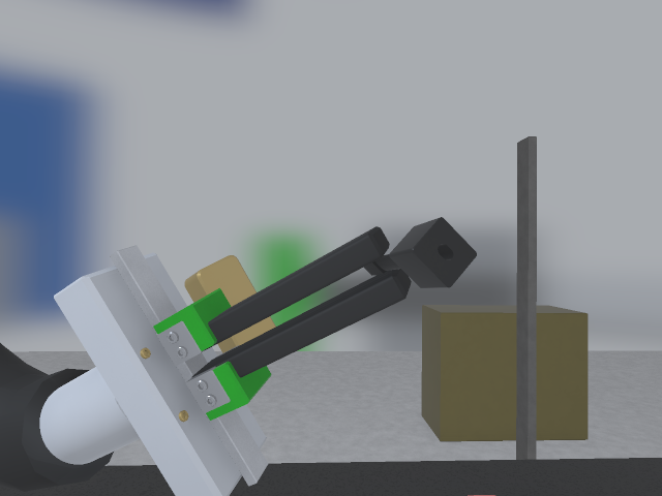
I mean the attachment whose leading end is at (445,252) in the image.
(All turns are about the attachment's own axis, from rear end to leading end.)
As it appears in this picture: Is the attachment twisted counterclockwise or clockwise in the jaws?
counterclockwise
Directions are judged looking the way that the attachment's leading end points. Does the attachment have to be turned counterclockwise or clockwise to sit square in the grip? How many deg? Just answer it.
counterclockwise, 16 degrees
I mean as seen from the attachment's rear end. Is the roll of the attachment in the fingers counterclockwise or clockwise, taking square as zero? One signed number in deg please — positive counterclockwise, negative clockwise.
-16
